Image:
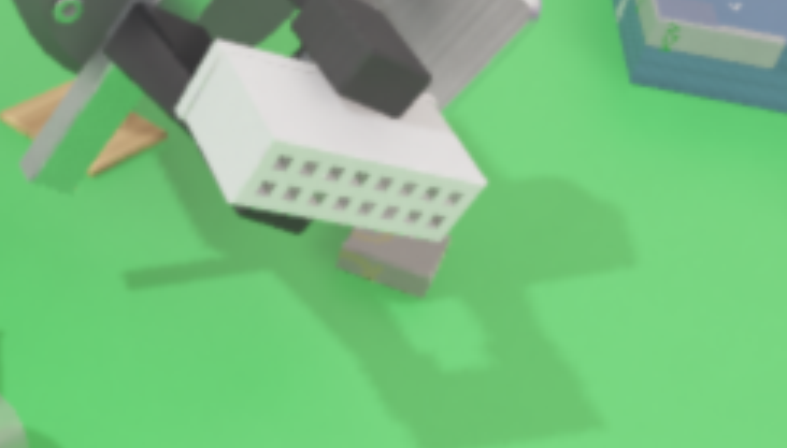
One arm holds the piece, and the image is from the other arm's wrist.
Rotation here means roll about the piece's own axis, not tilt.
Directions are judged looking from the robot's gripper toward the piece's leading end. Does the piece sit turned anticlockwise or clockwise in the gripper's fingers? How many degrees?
Clockwise, 9°
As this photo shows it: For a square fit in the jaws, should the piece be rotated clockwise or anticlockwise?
Clockwise
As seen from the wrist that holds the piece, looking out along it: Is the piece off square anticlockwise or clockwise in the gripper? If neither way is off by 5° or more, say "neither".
Clockwise
